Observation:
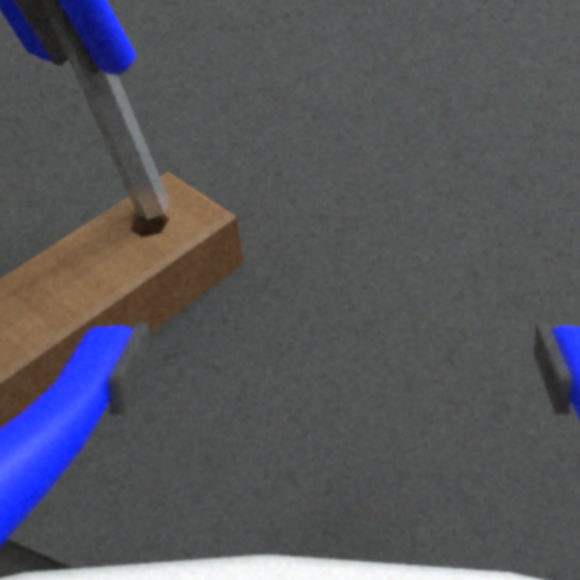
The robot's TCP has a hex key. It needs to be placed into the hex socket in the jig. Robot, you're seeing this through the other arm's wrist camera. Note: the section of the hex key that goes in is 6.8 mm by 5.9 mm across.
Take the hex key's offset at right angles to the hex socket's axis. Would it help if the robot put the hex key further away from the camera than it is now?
No
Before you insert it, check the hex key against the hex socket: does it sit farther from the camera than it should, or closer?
Farther
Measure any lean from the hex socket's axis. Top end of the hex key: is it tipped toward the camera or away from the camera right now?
away
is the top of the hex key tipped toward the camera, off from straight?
no
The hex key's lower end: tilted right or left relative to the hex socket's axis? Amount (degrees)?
right, 8°
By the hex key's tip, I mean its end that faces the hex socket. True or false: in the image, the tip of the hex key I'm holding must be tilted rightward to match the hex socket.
False
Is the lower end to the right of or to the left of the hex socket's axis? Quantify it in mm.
right, 1.8 mm
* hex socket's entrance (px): (147, 223)
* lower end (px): (154, 209)
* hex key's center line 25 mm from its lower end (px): (110, 106)
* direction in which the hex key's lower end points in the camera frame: [0.18, 0.70, 0.69]
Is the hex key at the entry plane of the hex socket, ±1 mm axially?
yes
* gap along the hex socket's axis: 0.6 mm
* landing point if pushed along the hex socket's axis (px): (154, 211)
